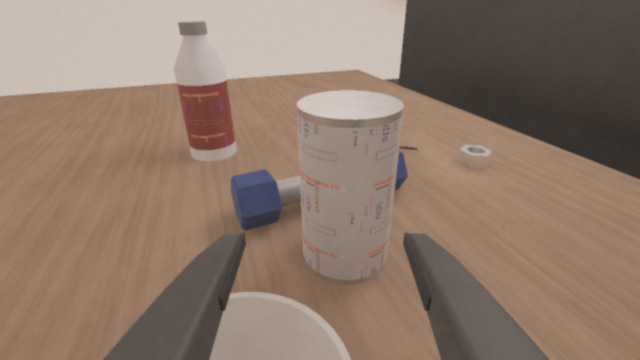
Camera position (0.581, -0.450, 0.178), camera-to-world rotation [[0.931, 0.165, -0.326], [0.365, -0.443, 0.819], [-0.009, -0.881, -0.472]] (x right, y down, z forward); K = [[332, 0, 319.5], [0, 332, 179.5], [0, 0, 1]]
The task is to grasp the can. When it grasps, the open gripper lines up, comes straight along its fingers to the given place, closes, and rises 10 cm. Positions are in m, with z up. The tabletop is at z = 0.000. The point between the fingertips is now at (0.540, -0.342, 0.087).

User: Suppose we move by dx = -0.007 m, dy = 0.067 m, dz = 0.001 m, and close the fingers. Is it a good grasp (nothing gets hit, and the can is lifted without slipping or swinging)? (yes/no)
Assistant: no
